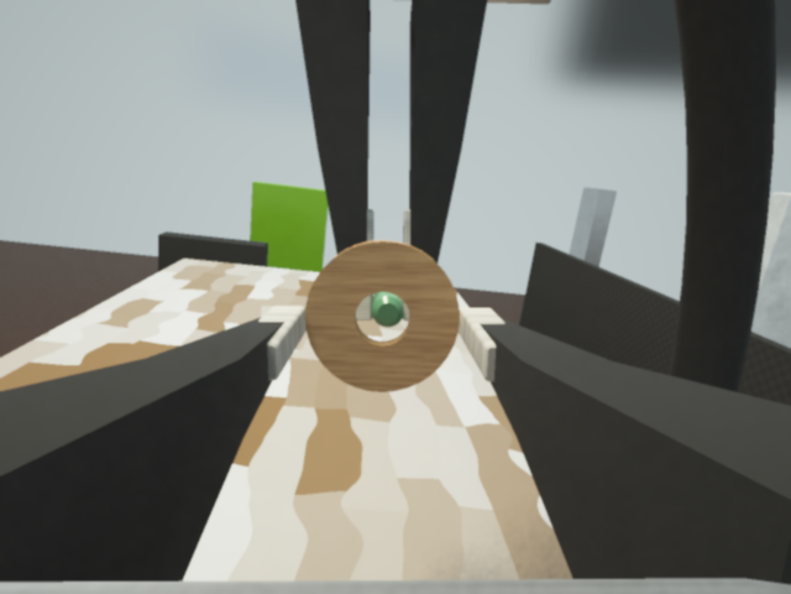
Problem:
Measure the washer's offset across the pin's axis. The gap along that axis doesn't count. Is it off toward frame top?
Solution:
Yes

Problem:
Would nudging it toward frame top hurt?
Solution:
Yes

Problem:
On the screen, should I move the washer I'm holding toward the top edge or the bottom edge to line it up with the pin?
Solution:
bottom

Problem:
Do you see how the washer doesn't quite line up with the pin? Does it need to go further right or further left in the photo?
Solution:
It needs to go further right.
